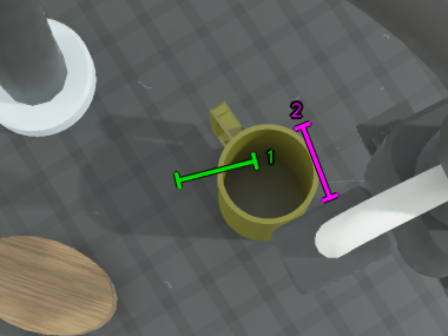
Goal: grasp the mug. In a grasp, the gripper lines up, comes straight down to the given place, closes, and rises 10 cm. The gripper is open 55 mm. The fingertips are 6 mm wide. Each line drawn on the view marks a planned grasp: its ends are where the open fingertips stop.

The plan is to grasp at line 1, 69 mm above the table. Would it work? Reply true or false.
true
